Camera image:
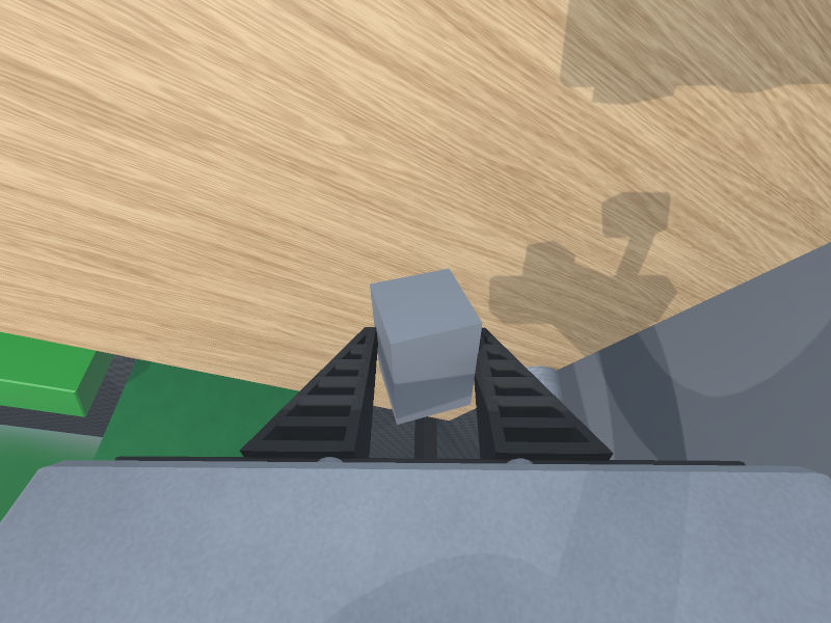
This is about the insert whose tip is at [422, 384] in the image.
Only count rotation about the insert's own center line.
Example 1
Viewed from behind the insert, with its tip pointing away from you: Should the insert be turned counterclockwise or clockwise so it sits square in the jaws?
clockwise
